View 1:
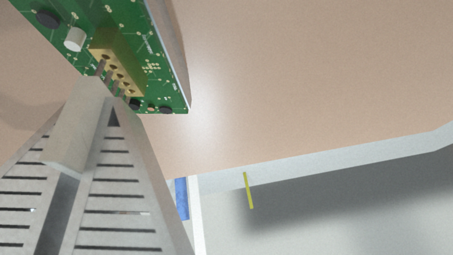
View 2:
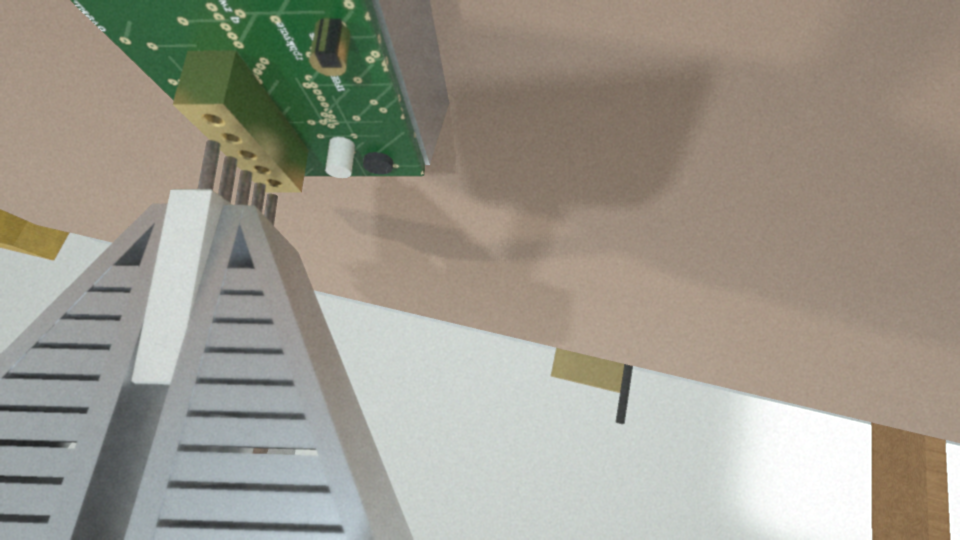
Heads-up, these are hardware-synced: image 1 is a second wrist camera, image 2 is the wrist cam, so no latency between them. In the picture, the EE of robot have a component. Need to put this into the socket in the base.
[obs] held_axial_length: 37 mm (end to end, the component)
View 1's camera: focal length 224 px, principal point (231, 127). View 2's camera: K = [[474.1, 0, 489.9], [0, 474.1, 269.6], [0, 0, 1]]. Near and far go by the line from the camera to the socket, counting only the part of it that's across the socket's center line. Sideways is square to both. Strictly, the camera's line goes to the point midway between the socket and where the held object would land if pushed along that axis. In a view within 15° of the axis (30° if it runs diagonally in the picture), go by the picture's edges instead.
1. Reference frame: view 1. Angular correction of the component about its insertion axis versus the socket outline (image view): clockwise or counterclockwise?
counterclockwise
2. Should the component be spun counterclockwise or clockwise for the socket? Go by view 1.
Counterclockwise
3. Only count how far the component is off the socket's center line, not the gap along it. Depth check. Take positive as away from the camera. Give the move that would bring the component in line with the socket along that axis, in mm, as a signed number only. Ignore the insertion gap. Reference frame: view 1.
+0.7
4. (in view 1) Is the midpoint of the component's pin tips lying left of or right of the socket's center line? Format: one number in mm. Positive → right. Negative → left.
-0.5
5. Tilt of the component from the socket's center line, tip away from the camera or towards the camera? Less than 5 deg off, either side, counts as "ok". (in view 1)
ok
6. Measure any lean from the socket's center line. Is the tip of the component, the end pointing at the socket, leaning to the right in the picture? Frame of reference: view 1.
Yes
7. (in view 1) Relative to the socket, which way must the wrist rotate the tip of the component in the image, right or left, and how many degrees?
Left, 2 degrees
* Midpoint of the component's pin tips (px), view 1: (117, 81)
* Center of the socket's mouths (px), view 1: (120, 76)
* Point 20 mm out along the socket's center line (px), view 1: (105, 122)
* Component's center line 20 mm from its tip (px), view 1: (99, 127)
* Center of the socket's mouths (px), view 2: (247, 155)
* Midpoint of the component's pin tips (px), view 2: (246, 172)
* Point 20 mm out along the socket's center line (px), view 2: (224, 260)
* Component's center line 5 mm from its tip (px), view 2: (242, 198)
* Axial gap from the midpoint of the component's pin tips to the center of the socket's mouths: 2.9 mm
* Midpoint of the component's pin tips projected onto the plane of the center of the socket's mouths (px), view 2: (249, 158)
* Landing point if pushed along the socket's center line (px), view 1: (118, 74)
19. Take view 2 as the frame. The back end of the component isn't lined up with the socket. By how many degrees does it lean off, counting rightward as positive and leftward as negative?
+2°
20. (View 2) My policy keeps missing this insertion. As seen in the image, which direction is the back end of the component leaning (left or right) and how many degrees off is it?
Right, 2 degrees
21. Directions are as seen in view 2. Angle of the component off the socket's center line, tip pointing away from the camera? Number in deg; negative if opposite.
-3
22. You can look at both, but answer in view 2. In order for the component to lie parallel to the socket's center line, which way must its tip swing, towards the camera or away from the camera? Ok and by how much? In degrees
3 deg away
